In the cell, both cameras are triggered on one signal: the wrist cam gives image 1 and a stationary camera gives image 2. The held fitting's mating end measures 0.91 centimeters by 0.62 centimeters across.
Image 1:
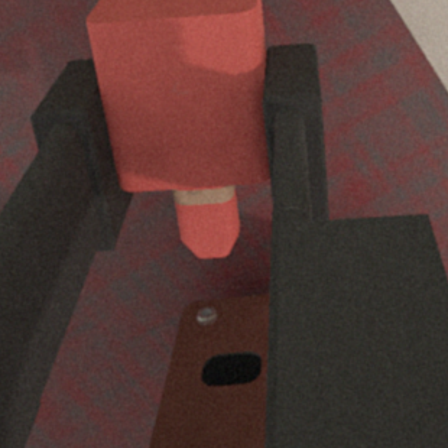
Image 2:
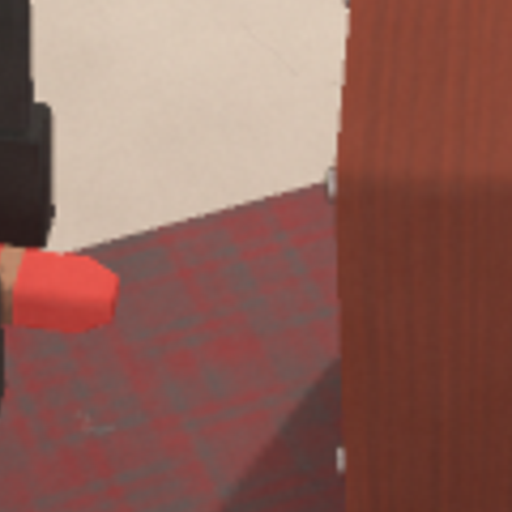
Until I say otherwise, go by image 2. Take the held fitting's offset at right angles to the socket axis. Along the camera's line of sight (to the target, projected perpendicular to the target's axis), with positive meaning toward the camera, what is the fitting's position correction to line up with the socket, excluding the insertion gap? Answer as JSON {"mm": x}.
{"mm": -1.2}

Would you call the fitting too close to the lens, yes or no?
Yes

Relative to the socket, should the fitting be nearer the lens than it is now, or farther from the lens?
Farther

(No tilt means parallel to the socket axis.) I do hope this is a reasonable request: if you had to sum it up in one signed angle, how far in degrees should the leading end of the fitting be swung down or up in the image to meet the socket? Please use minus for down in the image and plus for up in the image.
+5.8°

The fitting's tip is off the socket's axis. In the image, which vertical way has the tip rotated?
Down

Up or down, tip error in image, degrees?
Down 5.8°

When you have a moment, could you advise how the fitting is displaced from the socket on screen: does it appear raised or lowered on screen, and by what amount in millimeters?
Raised, 4.0 mm

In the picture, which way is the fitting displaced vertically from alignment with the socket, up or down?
Up
